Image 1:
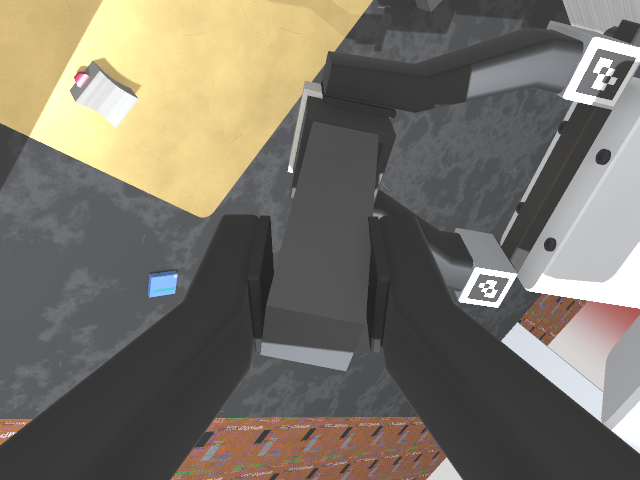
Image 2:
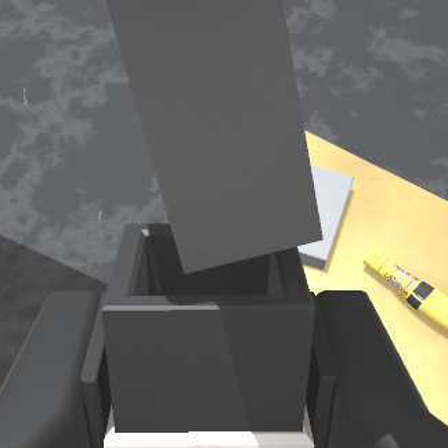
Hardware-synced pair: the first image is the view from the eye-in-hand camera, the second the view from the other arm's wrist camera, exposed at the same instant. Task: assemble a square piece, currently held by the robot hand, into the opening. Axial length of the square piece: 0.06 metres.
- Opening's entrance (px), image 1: [340, 168]
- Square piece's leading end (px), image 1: [339, 154]
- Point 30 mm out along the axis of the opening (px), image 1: [345, 221]
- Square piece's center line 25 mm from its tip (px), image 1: [329, 215]
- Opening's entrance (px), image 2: [208, 259]
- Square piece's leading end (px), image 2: [246, 234]
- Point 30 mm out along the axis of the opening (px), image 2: [207, 19]
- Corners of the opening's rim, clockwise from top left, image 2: [144, 231], [271, 231], [284, 292], [132, 293]
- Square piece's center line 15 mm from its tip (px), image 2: [221, 124]
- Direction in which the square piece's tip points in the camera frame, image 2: [0.24, 0.86, 0.46]
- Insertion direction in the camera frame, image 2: [0.00, 0.84, 0.54]
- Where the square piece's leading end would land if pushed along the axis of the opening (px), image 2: [246, 253]
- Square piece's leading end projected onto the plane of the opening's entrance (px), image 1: [339, 150]
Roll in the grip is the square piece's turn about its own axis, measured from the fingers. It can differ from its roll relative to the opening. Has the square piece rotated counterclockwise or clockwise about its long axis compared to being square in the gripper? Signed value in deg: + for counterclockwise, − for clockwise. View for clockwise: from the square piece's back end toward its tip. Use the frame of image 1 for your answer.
-8
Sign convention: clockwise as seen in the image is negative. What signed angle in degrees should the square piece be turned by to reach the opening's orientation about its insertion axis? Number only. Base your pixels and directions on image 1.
-3
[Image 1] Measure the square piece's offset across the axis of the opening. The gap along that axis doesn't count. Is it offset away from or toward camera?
Toward
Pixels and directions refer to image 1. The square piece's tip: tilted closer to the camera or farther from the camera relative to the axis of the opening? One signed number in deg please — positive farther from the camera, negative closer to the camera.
-12
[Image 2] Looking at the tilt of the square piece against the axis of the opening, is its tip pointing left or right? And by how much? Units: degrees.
14 degrees right
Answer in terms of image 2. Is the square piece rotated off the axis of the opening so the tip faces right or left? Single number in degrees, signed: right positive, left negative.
14
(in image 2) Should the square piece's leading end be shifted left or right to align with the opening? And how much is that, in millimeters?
5.3 mm left
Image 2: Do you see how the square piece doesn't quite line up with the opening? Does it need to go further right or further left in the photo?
It needs to go further left.
